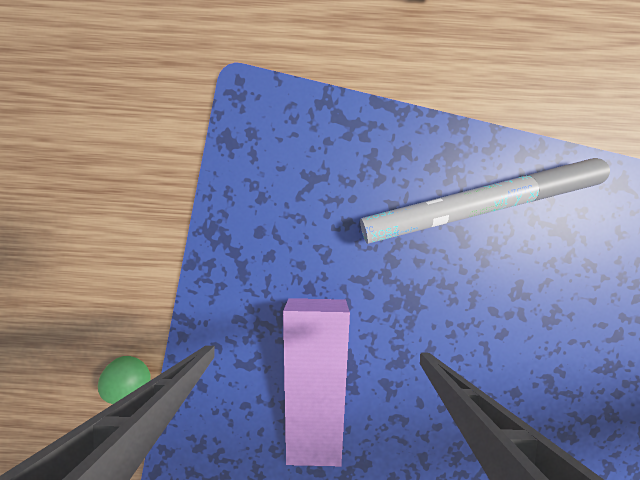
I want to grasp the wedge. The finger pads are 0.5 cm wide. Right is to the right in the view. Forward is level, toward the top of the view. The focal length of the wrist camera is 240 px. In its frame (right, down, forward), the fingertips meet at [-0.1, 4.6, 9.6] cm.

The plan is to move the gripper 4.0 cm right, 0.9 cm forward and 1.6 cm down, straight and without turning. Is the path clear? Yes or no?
Yes

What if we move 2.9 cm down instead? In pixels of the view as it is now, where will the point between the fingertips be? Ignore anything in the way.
[318, 324]

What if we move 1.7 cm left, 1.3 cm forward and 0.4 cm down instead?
[275, 320]

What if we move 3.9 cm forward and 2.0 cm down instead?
[317, 251]

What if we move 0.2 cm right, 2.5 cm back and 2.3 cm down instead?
[322, 377]

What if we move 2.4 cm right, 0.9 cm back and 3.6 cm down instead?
[360, 334]

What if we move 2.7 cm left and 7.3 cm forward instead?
[243, 168]

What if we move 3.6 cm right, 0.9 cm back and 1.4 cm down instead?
[396, 356]

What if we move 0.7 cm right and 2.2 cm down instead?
[331, 330]
